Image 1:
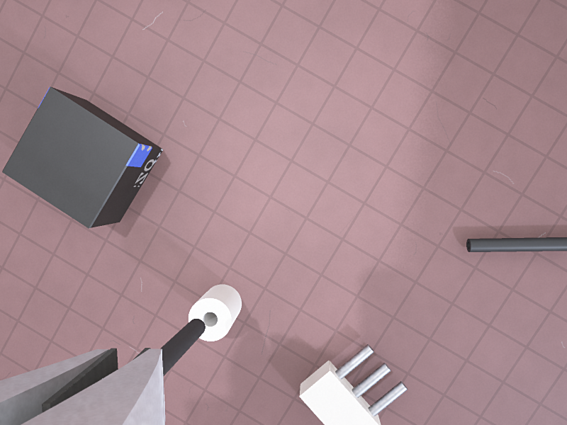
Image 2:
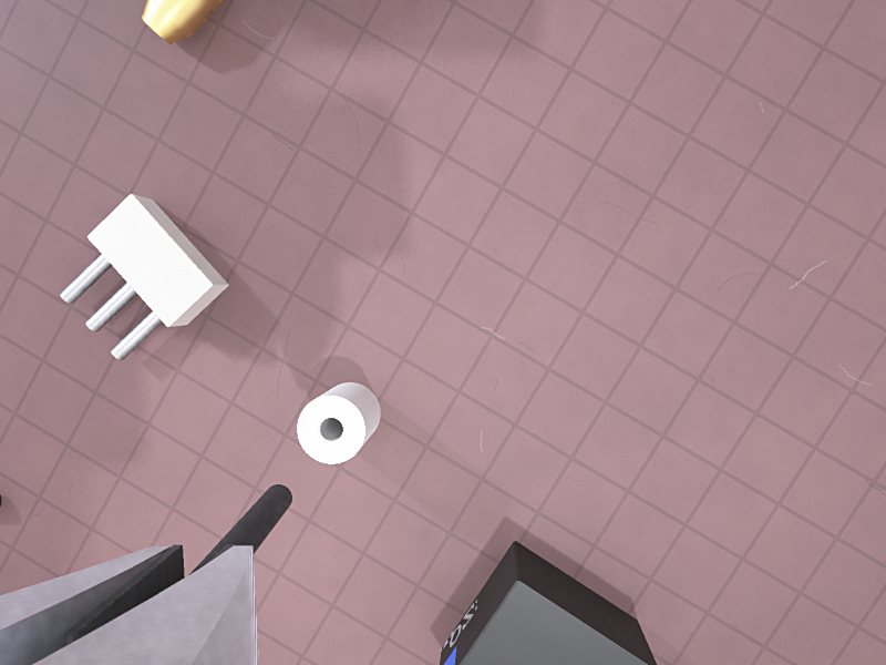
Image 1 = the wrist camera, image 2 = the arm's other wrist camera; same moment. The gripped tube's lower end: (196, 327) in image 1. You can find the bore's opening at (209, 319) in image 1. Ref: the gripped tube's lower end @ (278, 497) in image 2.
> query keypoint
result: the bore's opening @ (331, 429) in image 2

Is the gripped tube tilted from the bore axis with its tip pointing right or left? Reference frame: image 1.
right
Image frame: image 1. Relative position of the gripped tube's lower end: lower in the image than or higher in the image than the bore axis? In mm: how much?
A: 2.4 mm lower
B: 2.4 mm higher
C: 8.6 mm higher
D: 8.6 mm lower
C
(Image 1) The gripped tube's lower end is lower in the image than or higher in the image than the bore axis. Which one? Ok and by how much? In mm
8.6 mm higher
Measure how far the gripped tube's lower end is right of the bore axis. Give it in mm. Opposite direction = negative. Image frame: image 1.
3.9
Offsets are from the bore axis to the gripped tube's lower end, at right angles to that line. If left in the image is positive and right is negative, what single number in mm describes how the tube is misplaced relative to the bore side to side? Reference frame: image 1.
-3.9 mm
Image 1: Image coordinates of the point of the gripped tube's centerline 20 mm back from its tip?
(176, 347)
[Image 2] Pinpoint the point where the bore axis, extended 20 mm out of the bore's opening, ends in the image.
(312, 446)
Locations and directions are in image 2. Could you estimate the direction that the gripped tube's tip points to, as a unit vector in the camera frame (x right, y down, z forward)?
[0.02, -0.07, 1.00]
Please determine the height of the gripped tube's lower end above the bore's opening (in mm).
35.8
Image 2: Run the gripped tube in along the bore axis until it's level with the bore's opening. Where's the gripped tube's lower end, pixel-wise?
(317, 459)
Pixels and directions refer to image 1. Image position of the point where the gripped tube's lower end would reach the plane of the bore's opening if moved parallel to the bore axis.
(218, 300)
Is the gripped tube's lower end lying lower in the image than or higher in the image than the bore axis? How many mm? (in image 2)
8.6 mm lower
